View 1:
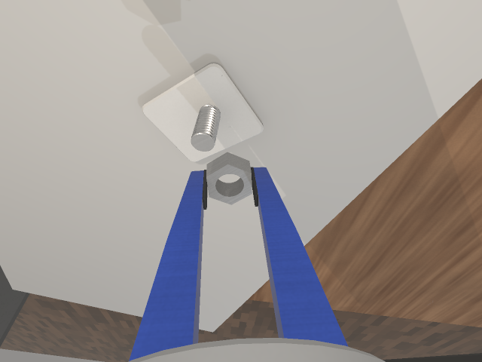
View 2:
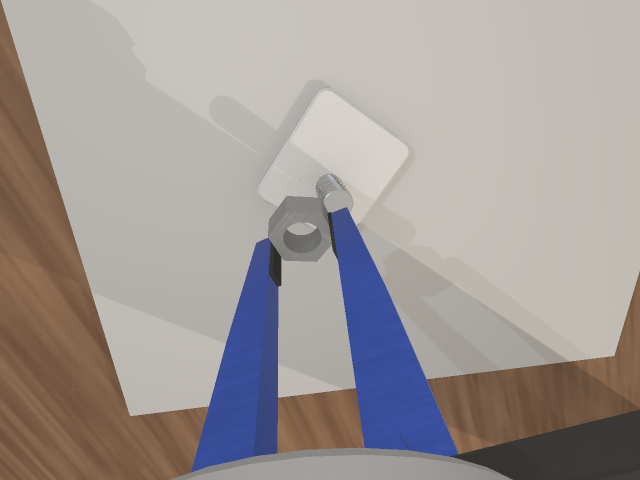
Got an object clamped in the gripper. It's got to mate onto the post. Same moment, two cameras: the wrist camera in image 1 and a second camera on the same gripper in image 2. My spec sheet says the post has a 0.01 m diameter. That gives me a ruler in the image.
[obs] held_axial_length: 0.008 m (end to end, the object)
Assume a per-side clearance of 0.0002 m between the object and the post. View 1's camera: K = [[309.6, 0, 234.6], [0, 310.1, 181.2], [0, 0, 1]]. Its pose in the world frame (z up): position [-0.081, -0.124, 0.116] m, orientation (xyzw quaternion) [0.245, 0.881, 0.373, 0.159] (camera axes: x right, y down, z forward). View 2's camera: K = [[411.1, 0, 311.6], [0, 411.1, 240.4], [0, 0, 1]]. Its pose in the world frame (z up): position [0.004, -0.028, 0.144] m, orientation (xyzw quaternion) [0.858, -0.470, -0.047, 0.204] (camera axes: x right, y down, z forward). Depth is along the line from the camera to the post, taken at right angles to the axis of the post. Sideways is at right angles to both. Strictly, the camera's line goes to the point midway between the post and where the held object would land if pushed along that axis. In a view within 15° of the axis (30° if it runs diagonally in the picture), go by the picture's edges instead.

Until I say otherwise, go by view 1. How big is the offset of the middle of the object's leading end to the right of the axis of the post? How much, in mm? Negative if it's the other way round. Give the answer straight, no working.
+12
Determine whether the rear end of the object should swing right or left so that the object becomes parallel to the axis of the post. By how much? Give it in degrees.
left, 6°
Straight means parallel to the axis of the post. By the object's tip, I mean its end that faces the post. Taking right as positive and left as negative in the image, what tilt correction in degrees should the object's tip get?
6°
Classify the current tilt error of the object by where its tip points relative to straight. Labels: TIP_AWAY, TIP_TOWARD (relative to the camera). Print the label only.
TIP_AWAY
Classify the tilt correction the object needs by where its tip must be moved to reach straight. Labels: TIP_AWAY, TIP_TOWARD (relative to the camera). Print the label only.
TIP_TOWARD
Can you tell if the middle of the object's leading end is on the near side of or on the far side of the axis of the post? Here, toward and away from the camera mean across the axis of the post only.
far side
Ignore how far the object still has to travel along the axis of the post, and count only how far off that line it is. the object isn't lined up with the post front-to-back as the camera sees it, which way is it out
back, away from the camera
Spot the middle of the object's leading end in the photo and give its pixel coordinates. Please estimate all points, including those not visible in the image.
[229, 172]
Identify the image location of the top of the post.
[202, 143]
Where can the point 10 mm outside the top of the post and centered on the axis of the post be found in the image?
[198, 160]
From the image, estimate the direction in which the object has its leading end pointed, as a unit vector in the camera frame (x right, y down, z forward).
[-0.05, -0.60, 0.80]
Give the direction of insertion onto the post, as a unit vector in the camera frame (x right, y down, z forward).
[0.10, -0.73, 0.67]
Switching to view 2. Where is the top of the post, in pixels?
[338, 204]
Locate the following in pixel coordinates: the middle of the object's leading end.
[301, 220]
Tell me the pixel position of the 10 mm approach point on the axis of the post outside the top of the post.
[344, 215]
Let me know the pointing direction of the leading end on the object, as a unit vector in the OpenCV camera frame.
[-0.05, -0.60, 0.80]
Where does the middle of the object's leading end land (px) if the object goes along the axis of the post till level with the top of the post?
[298, 208]
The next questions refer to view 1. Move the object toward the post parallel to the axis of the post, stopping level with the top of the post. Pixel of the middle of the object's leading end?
[231, 152]
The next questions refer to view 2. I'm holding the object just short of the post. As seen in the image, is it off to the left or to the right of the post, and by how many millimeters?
To the left, 12 mm
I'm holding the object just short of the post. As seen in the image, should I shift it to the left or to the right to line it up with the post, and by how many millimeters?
To the right, 12 mm
